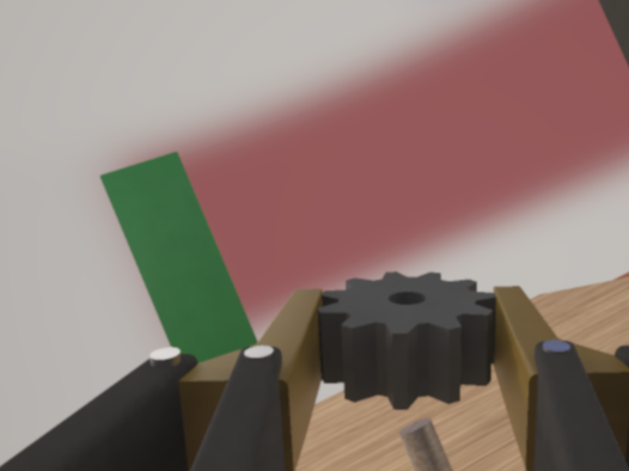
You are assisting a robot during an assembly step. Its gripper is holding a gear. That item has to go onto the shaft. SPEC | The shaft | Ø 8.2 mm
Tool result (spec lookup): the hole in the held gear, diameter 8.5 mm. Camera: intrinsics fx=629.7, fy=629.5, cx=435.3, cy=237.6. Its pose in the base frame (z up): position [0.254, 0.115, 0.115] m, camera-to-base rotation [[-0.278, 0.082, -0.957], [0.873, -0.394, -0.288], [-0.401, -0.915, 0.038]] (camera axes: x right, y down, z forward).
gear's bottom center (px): (408, 365)
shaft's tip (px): (414, 426)
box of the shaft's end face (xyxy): [398, 417, 430, 434]
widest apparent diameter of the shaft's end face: 35 px
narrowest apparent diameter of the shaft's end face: 8 px
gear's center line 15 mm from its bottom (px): (407, 303)
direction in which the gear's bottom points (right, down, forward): [0.00, 0.97, 0.25]
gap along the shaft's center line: 14.3 mm
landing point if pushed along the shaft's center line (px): (433, 423)
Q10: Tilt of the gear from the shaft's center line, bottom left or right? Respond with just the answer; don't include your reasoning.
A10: left
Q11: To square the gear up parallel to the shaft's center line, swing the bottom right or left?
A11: right
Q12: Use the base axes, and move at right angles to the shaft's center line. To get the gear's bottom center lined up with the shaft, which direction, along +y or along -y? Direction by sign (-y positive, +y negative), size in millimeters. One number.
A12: +6.2
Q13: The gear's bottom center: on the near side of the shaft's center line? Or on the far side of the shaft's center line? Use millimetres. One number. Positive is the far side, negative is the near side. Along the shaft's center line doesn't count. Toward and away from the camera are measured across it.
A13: -5.9
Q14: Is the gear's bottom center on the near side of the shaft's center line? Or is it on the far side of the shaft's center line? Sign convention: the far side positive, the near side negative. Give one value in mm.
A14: -5.9
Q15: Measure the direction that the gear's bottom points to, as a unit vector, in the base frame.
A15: [-0.16, -0.45, -0.88]
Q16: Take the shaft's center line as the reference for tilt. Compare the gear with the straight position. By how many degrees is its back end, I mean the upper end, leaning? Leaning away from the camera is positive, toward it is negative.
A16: -21°
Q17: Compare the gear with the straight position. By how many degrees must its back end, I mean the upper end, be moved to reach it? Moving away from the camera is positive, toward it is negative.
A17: +21°
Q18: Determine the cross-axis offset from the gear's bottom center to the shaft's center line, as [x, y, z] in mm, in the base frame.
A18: [-3.7, -6.2, 0.0]
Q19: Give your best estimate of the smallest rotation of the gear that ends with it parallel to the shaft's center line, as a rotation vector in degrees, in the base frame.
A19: [27, -10, 0]
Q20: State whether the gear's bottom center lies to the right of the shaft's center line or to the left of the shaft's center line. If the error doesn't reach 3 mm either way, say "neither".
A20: right
